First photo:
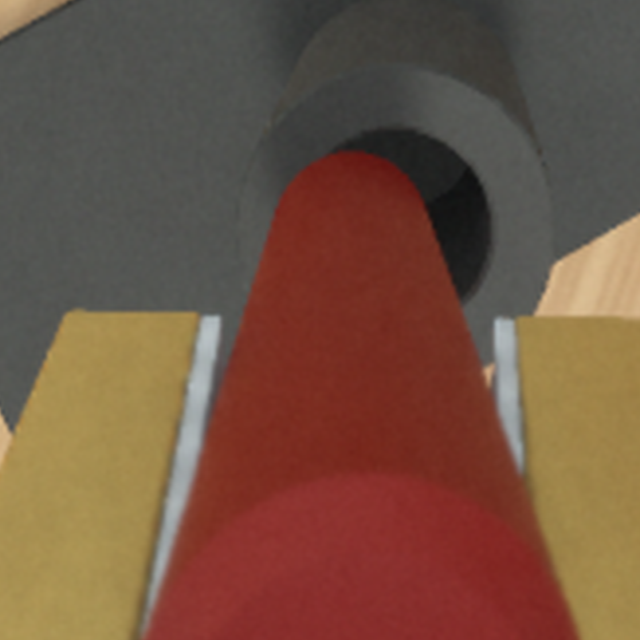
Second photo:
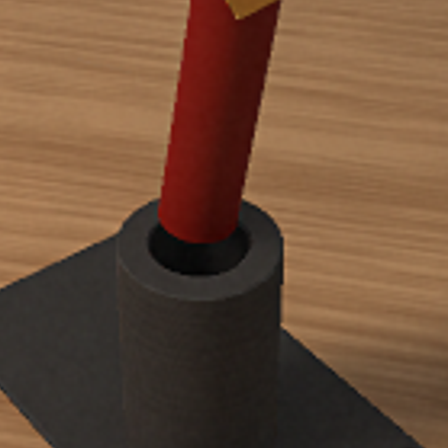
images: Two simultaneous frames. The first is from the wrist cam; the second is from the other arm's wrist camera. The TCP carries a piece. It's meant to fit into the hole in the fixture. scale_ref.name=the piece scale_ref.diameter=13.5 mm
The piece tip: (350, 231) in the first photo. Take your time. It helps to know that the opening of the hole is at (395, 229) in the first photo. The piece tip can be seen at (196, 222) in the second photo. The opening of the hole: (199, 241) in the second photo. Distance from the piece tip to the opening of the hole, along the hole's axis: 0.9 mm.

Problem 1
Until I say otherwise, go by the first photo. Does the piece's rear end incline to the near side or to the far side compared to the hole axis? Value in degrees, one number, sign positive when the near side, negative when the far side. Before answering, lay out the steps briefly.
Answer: If it were straight, the piece would be seen about 16° from end-on
It's seen about 9° from end-on
Its rear end leans 16 - 9 = 7° to the near side, so its leading end points to the far side
So: 7
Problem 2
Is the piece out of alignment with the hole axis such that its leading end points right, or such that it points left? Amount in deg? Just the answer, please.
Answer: 2° left
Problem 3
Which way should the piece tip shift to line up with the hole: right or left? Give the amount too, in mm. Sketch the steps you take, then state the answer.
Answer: Leading end at (350, 231), hole at (395, 229)
Gap along the axis ≈ 0.9 mm
Pushed straight in, it lands at (350, 228)
Its miss has a component of 44.8 px left
Scale that way ≈ 11.47 px/mm
Offset = 44.8 / 11.47 = 3.9 mm
So: 3.9 mm right
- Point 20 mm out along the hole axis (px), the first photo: (389, 309)
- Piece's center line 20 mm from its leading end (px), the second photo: (212, 131)
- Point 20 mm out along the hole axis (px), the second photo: (199, 146)
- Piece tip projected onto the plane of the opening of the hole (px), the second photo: (196, 226)
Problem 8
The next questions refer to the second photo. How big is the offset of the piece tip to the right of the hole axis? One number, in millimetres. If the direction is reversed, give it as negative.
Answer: -0.5
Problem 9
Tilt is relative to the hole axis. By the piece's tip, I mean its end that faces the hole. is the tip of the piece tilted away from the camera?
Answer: yes
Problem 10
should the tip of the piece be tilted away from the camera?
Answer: no
